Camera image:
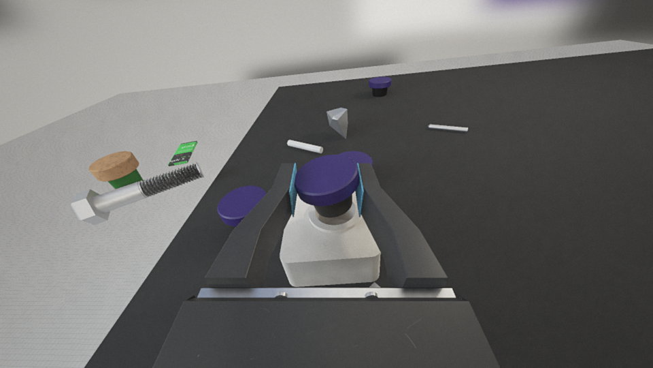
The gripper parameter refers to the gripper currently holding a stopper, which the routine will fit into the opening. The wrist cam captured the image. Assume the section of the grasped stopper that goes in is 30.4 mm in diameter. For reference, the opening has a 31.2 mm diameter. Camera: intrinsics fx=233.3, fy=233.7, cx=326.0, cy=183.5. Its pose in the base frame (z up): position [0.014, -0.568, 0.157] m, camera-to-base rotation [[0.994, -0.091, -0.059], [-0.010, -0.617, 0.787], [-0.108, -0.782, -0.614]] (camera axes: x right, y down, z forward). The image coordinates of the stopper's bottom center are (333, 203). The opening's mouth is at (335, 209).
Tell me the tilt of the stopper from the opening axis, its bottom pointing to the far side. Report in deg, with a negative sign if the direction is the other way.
-0.7
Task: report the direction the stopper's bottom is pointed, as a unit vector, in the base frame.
[0.12, -0.01, -0.99]
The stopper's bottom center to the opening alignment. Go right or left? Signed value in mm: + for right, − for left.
+0.5
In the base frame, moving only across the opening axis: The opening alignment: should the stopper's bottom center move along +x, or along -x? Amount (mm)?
0.3 mm +x
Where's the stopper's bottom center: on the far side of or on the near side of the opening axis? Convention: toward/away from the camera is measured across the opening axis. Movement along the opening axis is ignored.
Near side
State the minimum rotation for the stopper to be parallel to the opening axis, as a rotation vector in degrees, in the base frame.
[0, 7, 0]
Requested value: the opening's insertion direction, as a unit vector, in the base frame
[0.00, 0.00, -1.00]
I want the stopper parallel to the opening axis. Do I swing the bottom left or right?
Left
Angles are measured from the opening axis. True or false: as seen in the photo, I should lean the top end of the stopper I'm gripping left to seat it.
False
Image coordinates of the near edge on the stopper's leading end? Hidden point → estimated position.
(335, 217)
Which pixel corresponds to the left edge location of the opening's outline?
(314, 211)
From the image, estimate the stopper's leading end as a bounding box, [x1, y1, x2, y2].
[315, 191, 352, 217]
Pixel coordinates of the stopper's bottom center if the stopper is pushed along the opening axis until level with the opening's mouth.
(335, 213)
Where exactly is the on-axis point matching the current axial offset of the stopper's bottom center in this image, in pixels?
(334, 199)
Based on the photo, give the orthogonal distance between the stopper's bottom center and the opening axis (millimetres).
4.5
